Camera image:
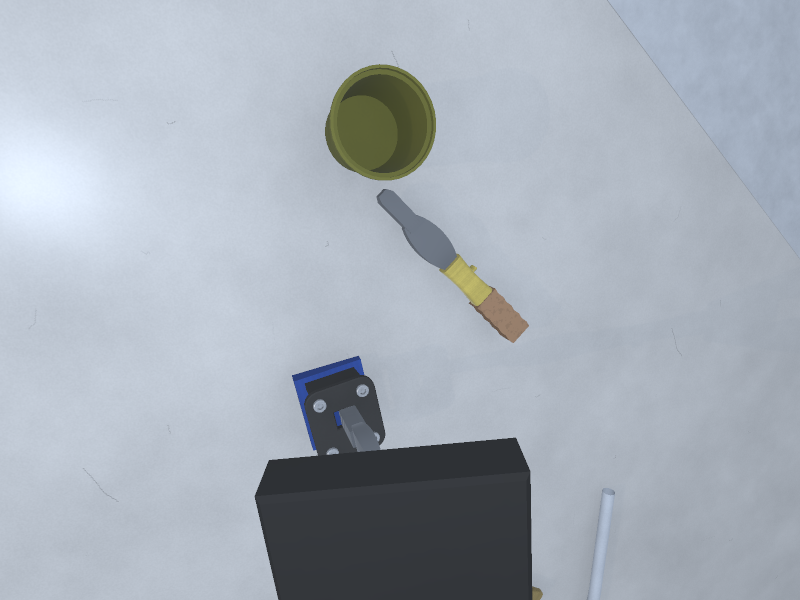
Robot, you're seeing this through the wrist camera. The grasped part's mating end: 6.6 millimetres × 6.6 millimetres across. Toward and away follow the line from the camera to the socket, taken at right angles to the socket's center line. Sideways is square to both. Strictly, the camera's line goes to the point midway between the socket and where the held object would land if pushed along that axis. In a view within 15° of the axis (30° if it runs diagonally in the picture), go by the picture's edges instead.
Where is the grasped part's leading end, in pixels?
[347, 412]
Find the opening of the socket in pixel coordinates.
[345, 417]
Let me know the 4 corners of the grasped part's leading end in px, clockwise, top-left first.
[340, 409], [351, 406], [353, 415], [342, 419]
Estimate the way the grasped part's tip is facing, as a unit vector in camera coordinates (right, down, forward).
[-0.35, -0.23, 0.91]
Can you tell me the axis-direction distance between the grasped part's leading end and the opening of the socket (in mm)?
2.9 mm
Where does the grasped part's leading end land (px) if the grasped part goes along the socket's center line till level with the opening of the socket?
[345, 409]
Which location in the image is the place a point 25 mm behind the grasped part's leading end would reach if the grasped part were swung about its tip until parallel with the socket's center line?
[366, 443]
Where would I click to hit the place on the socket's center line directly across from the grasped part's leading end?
[347, 421]
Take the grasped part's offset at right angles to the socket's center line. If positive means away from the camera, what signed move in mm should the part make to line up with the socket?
+3.2 mm
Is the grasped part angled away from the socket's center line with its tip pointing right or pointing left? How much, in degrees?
Right, 1 degree
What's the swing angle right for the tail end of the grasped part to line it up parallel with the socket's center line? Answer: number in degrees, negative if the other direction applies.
1
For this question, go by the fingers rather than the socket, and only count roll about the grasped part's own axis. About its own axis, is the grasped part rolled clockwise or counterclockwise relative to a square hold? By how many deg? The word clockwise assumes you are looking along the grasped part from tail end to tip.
Counterclockwise, 4 degrees
